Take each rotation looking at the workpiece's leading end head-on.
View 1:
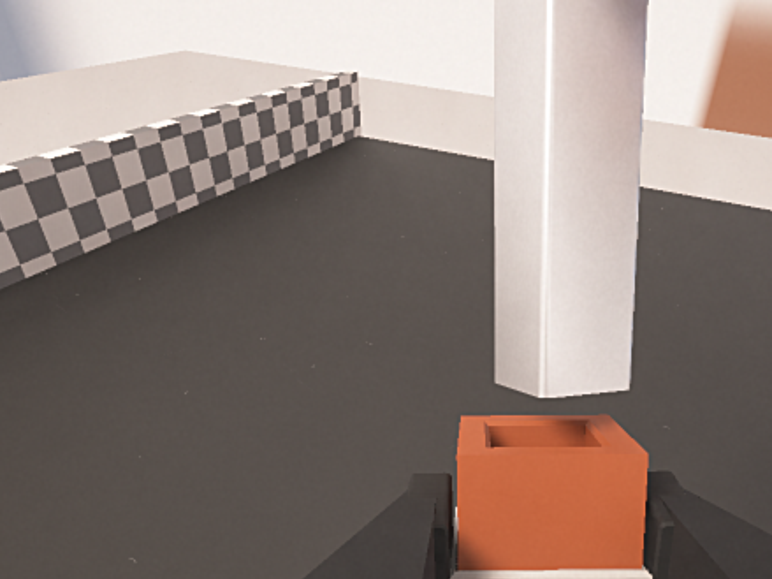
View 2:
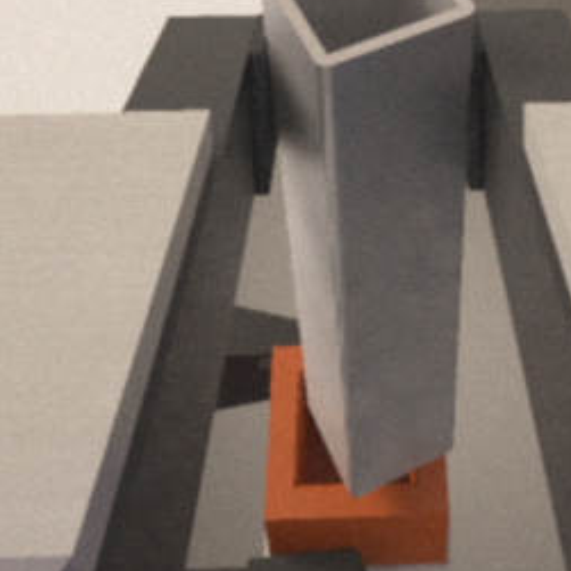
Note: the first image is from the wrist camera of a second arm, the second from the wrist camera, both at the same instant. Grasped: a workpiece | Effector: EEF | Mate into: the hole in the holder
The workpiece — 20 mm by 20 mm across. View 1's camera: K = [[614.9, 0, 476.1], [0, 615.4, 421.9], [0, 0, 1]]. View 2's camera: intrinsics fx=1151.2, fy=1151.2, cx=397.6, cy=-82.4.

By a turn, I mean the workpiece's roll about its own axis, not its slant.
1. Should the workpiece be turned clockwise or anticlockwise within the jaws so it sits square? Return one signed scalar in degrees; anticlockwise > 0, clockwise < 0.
25
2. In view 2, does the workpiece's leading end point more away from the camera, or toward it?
away
